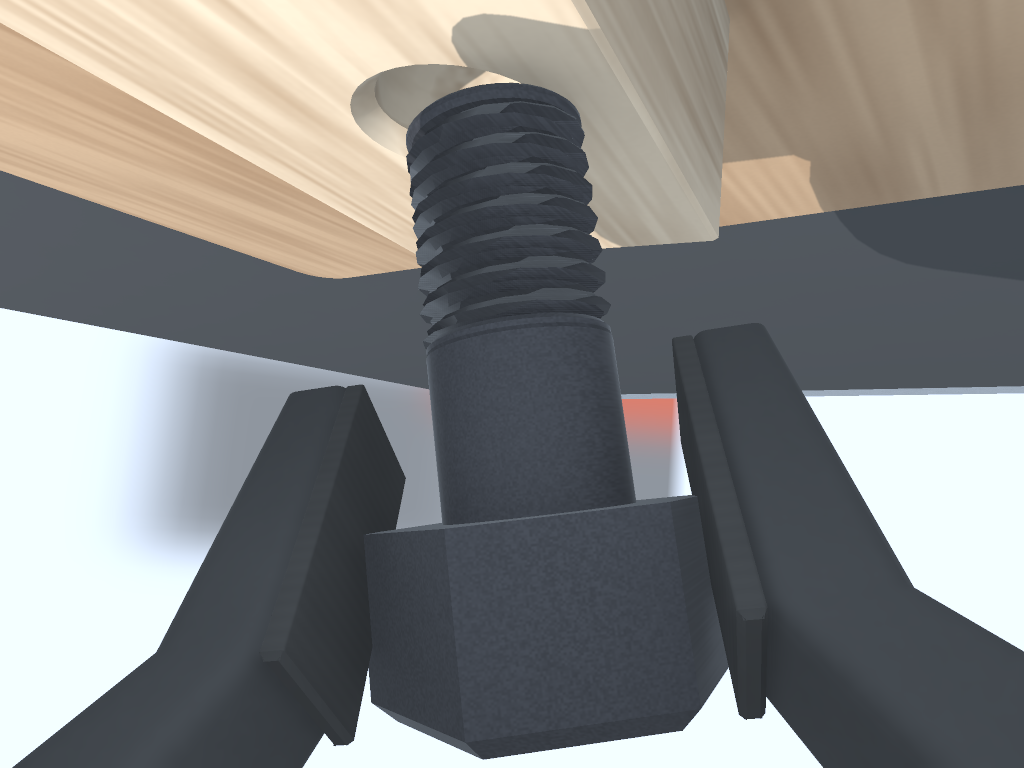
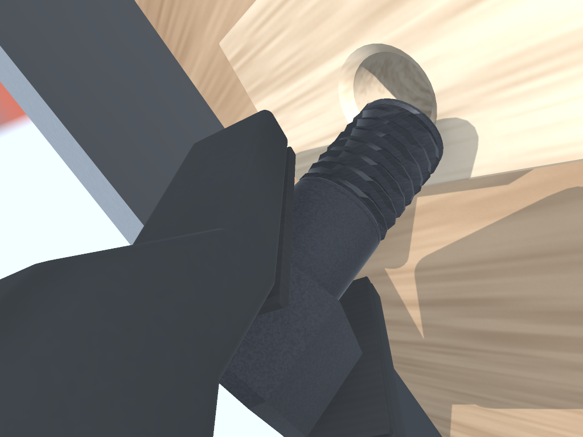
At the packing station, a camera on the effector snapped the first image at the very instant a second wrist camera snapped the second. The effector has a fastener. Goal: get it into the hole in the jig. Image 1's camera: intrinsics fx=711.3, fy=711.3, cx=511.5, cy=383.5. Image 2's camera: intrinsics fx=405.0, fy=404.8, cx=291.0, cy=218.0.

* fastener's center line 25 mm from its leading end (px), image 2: (313, 243)
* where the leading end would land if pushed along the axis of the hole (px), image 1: (496, 99)
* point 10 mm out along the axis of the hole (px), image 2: (347, 128)
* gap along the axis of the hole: 3.0 mm
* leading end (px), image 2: (401, 135)
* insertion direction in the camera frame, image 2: [0.69, -0.55, 0.47]
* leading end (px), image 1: (493, 131)
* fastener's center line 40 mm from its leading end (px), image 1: (549, 600)
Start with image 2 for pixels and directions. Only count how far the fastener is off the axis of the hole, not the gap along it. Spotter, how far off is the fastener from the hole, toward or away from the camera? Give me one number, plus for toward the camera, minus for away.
+1.7 mm
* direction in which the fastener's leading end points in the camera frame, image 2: [0.61, -0.70, 0.36]
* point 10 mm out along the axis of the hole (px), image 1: (448, 226)
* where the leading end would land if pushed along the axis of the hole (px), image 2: (410, 127)
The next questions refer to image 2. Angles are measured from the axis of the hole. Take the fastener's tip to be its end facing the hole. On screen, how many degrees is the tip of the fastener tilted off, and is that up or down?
10°, up
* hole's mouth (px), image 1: (458, 125)
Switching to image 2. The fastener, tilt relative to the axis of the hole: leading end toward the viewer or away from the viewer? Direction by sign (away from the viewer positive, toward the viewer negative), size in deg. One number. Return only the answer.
-6
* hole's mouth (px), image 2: (383, 103)
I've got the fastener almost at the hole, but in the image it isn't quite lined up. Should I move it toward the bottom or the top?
top
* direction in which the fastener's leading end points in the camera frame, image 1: [-0.12, -0.98, 0.16]
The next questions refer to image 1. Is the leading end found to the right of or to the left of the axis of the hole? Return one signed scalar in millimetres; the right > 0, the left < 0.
3.2
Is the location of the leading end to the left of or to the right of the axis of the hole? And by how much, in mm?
right, 3.2 mm
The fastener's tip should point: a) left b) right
b
